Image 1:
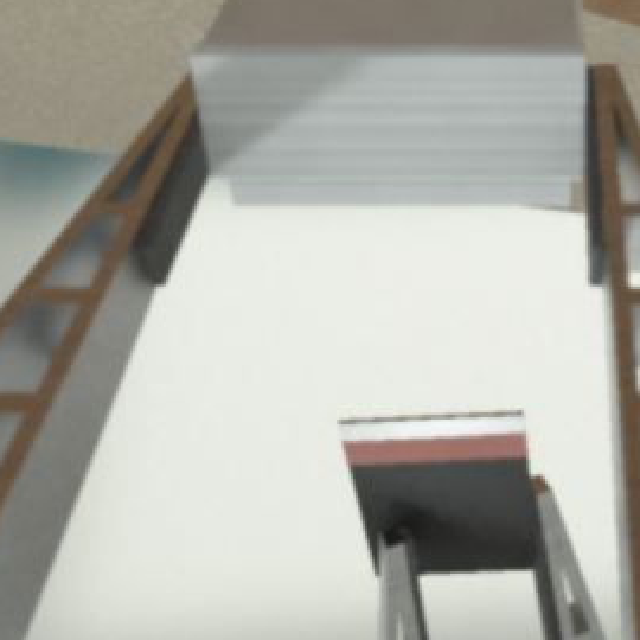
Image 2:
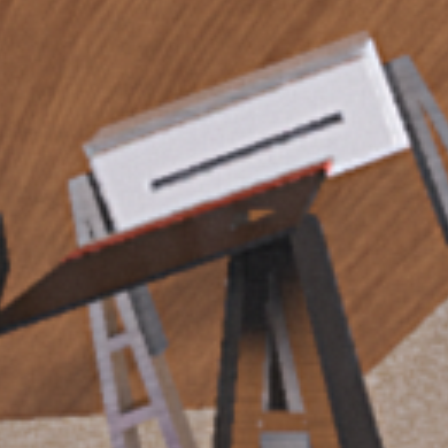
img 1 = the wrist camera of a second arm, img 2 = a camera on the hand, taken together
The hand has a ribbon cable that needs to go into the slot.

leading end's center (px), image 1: (430, 417)
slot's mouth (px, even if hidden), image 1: (408, 172)
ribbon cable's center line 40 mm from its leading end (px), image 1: (457, 566)
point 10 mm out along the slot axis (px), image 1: (413, 231)
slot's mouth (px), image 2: (244, 152)
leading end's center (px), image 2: (209, 202)
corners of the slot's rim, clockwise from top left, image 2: (146, 182), (339, 110), (343, 121), (150, 193)
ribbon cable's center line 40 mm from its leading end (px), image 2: (129, 284)
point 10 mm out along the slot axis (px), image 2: (240, 163)
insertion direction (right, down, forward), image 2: [-0.04, -0.08, 1.00]
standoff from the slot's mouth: 49.1 mm
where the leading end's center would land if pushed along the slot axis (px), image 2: (237, 135)
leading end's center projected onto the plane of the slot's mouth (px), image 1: (412, 159)

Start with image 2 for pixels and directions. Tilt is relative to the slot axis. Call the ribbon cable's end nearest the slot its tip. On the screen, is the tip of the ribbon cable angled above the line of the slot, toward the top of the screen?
No

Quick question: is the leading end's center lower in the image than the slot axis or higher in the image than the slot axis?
higher

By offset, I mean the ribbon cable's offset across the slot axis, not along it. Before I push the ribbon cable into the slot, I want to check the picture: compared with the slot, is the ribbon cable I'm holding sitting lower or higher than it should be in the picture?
higher

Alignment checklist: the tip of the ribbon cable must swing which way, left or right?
left

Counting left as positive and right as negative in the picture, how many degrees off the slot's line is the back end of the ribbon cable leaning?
4.5°

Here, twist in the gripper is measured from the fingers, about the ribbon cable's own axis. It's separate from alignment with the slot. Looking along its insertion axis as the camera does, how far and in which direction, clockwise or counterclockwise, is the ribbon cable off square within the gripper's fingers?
It's 20.4° counterclockwise off square in the fingers.

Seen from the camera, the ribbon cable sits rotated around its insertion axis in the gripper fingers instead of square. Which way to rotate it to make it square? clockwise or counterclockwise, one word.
clockwise
